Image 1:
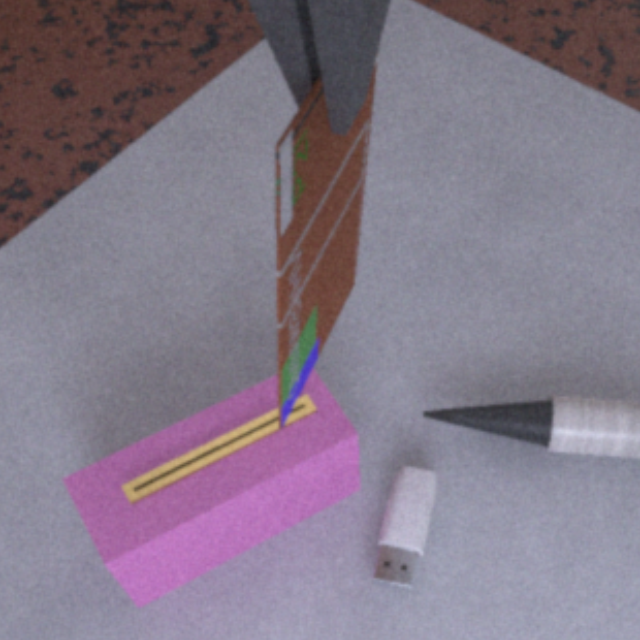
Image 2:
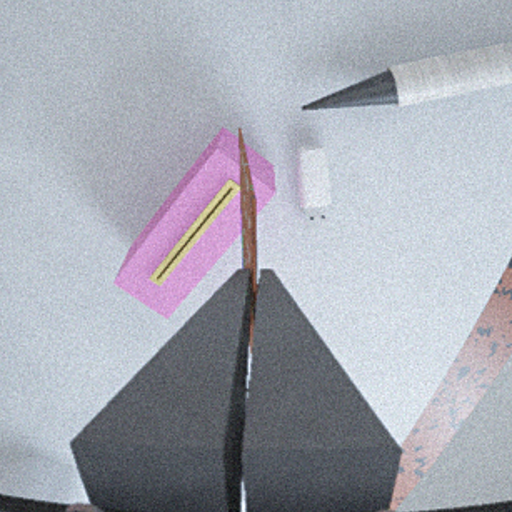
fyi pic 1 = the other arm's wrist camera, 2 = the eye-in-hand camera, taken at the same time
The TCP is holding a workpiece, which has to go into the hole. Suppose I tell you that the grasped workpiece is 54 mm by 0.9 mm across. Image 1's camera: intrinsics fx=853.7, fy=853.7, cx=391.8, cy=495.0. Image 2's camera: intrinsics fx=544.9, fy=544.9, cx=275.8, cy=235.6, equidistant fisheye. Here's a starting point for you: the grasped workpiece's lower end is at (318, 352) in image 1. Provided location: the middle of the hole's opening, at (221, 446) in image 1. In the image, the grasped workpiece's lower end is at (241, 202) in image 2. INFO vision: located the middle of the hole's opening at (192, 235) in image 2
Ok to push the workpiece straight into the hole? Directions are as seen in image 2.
Not yet. Tilt the workpiece's back end 3° left and 5° away from the camera, pivoting on its tip. Twist it 39° clockwise, as seen from its back end. Move the workpiece 16.2 mm left and 28.5 mm away from the camera. Then push it straight in.
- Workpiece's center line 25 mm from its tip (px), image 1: (322, 288)
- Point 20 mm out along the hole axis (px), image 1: (209, 409)
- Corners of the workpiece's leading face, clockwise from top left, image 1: (350, 287), (353, 288), (283, 426), (280, 424)
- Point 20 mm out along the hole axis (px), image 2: (186, 257)
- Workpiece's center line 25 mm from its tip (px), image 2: (244, 225)
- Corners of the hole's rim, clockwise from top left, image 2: (229, 188), (231, 190), (159, 278), (157, 276)
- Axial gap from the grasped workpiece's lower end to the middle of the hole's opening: 23.8 mm
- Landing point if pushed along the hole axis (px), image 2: (243, 180)
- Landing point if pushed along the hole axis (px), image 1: (323, 400)
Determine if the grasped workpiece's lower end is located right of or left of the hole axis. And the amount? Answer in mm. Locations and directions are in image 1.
Right, 31.6 mm
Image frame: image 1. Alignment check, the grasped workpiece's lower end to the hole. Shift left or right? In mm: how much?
Left, 31.6 mm
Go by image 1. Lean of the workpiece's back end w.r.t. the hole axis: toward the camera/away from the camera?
Away
